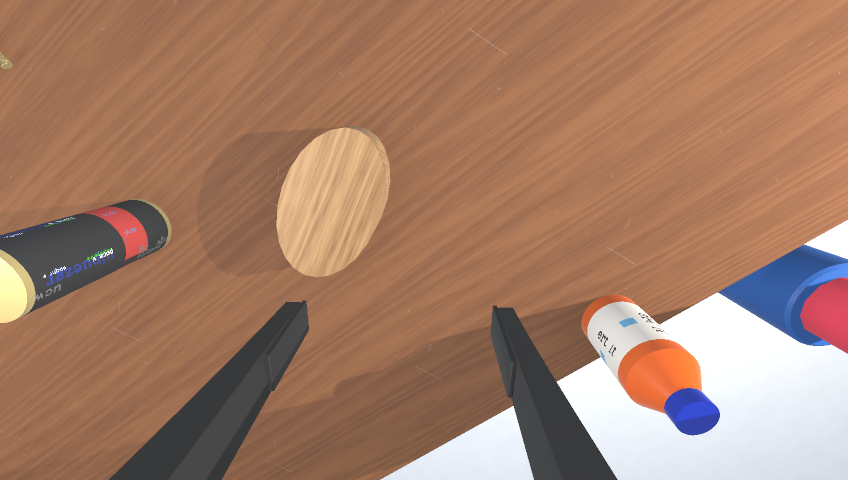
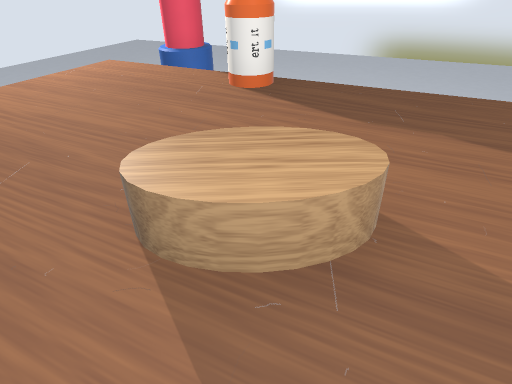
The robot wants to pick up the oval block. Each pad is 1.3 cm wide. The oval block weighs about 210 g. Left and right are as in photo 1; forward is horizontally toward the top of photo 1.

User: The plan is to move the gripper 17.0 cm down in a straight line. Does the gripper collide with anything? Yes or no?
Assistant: No
